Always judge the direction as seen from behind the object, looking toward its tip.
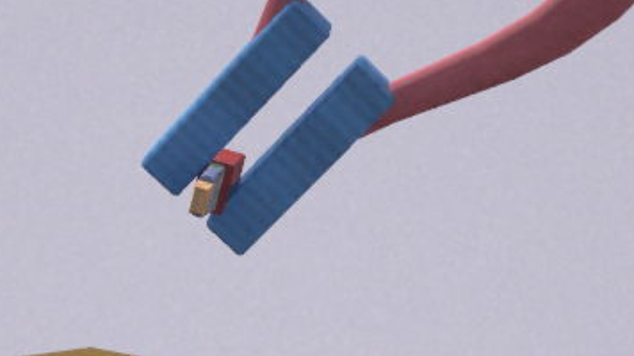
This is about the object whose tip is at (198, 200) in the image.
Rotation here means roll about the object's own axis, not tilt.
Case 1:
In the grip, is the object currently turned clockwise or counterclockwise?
Clockwise

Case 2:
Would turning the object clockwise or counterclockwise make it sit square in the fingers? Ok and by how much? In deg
Counterclockwise, 28.7°
